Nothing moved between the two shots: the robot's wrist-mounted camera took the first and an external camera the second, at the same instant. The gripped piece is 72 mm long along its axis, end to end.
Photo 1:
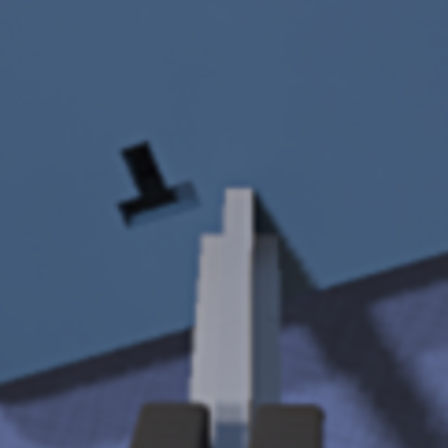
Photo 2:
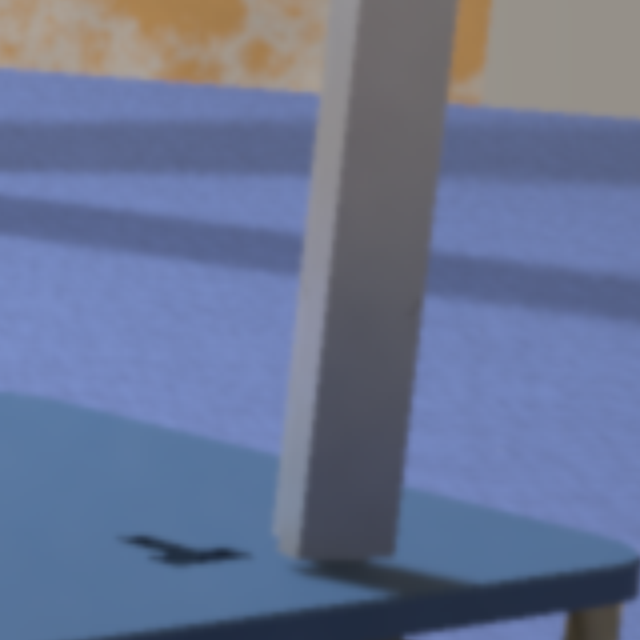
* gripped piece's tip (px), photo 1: [239, 223]
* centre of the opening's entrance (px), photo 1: [149, 182]
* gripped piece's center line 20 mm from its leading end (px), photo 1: [237, 302]
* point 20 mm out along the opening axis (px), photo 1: [136, 257]
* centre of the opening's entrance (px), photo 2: [173, 549]
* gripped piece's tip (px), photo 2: [316, 546]
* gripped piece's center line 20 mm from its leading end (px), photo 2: [342, 313]
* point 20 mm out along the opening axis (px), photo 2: [196, 315]
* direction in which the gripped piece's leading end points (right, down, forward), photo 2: [-0.10, 0.97, 0.21]
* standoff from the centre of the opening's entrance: 1.2 mm
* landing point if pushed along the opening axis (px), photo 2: [315, 559]
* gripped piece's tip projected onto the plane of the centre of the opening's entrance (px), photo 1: [239, 219]

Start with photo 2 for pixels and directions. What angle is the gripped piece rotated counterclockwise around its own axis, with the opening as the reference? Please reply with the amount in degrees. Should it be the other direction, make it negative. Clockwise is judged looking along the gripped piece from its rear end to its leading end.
-18

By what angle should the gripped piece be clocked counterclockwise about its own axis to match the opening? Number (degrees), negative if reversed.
18

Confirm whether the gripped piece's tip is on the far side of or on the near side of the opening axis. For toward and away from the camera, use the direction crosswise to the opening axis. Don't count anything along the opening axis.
far side

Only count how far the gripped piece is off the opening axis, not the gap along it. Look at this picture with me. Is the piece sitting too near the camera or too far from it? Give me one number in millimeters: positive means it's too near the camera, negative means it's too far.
-1.5 mm

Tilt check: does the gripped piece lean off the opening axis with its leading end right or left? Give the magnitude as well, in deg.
0 degrees

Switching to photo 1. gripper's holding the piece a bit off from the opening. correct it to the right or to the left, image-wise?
to the left

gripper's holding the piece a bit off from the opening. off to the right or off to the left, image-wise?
to the right
